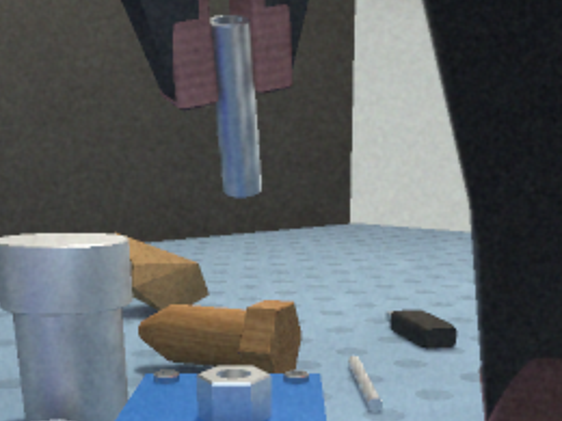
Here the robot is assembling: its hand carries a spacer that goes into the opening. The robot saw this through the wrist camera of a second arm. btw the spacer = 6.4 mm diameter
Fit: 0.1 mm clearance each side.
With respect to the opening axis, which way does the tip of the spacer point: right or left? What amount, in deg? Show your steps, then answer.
Tip at [242, 189]
20 mm back along its center line: [231, 60]
If it were straight, that would be at [240, 56]
The difference has a component of 8.9 px left
At about 6.57 px/mm, that's 8.9 / 6.57 = 1.4 mm
Its top leans asin(1.4 / 20) = 4° that way, so its tip points right
So: 4° right

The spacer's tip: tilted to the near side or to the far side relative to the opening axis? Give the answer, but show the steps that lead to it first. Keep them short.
If it were straight, the spacer would be seen about 88° from end-on
It's seen about 67° from end-on
Its top leans 88 - 67 = 21° to the near side, so its tip points to the far side
So: far side

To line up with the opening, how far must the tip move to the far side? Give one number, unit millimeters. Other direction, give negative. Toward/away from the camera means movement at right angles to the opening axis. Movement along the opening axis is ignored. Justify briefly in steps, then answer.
Tip at [242, 189], opening at [233, 373]
Gap along the axis ≈ 33.0 mm
Pushed straight in, it lands at [246, 380]
Its miss has a component of 7.1 px to the near side
Scale that way ≈ 1.48 px/mm
Offset = 7.1 / 1.48 = 4.8 mm
So: 4.8

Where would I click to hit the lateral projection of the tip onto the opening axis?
[228, 187]
